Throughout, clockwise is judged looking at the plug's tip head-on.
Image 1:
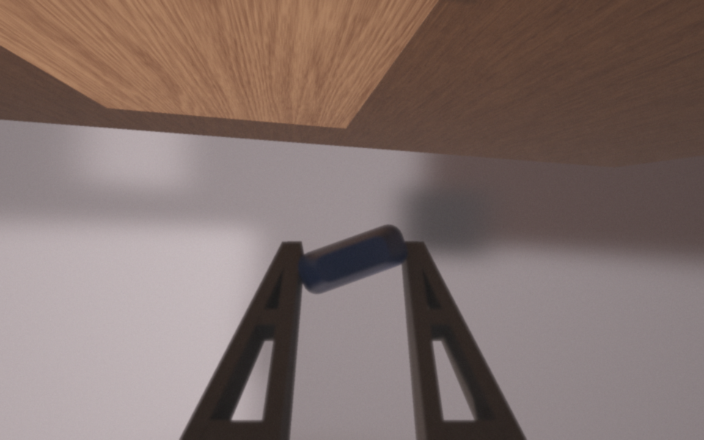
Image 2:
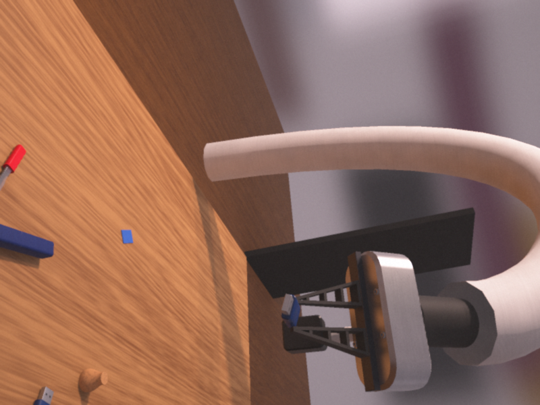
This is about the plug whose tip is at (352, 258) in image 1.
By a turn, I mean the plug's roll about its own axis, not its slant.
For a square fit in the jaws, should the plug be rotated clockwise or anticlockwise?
anticlockwise

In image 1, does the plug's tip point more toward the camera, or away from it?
away

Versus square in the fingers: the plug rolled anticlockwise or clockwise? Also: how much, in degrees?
20 degrees clockwise
